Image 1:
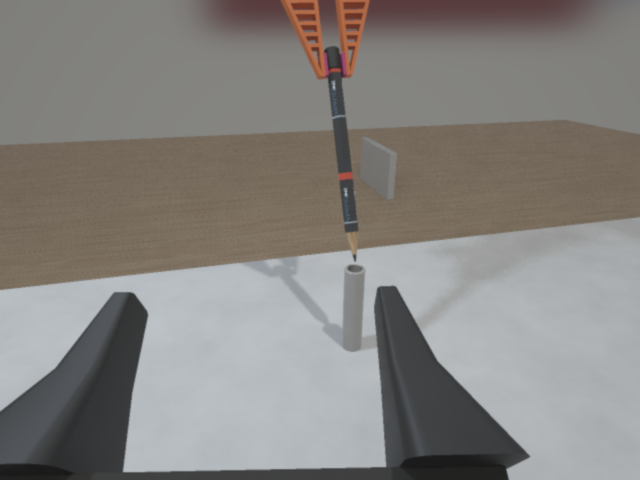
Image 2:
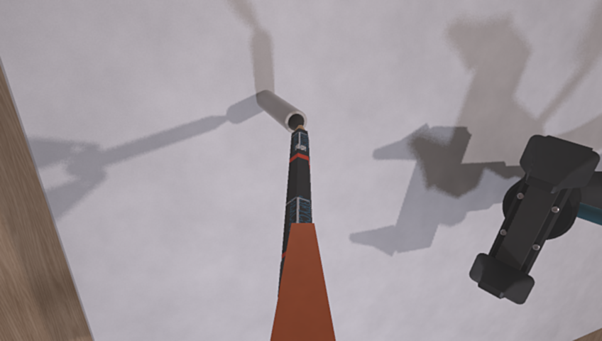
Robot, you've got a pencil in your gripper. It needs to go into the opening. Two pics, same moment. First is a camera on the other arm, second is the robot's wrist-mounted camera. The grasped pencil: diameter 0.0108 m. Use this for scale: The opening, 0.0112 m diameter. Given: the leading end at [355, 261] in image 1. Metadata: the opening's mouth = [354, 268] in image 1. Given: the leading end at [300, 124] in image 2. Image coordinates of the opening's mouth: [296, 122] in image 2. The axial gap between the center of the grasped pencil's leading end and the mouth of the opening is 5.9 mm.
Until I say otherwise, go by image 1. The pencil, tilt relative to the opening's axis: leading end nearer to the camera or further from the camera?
Nearer

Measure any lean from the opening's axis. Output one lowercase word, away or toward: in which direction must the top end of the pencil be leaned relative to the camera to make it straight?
toward

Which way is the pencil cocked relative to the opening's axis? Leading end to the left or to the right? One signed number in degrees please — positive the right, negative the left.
+9
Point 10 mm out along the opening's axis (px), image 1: [355, 256]
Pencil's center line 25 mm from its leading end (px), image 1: [351, 227]
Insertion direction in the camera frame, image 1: [0.00, 0.91, 0.41]
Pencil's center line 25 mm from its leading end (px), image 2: [300, 138]
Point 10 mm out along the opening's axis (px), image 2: [301, 126]
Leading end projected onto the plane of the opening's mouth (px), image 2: [297, 122]
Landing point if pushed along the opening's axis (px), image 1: [355, 269]
